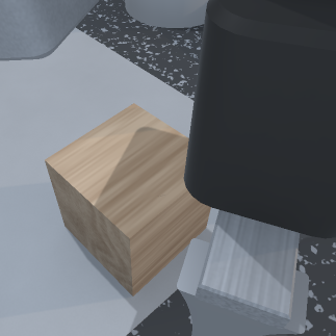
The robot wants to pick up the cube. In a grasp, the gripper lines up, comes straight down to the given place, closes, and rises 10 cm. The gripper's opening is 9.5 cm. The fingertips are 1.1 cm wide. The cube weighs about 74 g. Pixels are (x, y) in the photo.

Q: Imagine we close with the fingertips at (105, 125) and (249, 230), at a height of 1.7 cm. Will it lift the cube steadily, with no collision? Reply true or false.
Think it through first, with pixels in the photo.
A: Way in: clear.
The fingers overlap it by 3.2 cm from their tips.
Width at the pads: 4.9 cm
Once gripped, the pads press on it head-on.
Weight: about 74 g
Center of mass: (133, 197), 2.5 cm horizontally from the middle of where it's gripped
The pads can hold that.
Answer: true
